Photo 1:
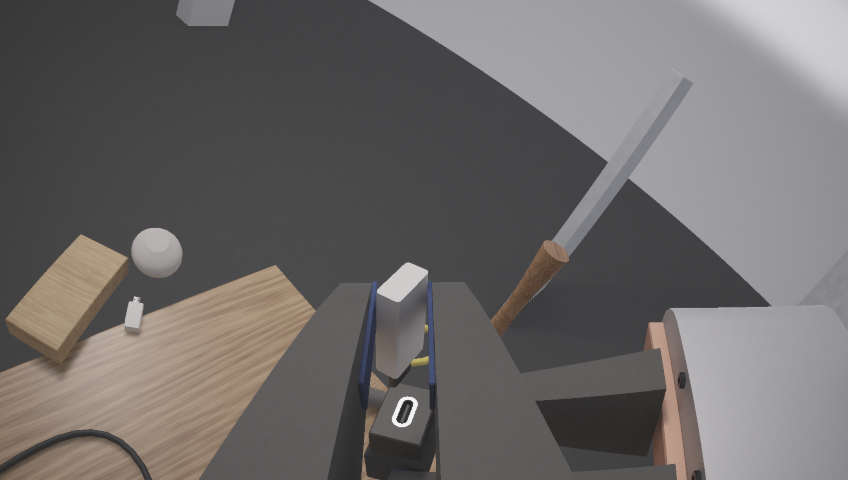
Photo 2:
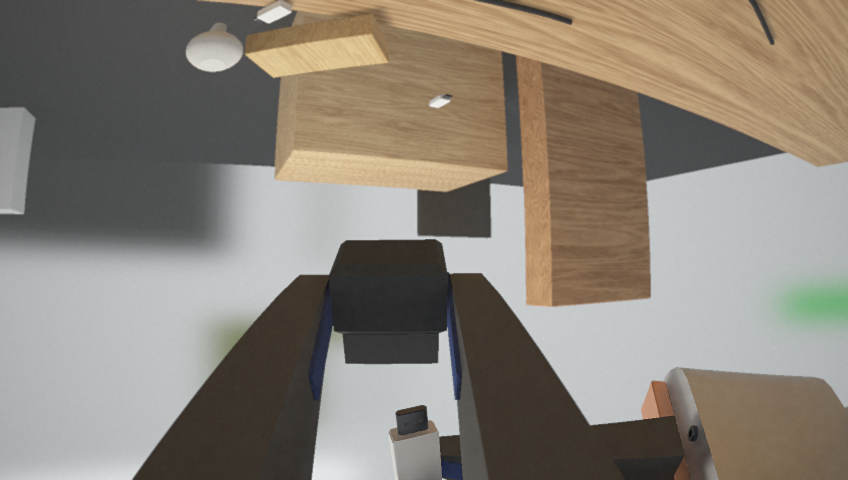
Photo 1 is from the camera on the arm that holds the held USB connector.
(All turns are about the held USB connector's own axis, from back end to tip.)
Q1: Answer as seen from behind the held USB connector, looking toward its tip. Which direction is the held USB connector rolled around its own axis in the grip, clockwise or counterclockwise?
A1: Clockwise
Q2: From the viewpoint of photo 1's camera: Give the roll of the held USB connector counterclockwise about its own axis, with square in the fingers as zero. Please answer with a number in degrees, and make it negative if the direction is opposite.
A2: -31.4
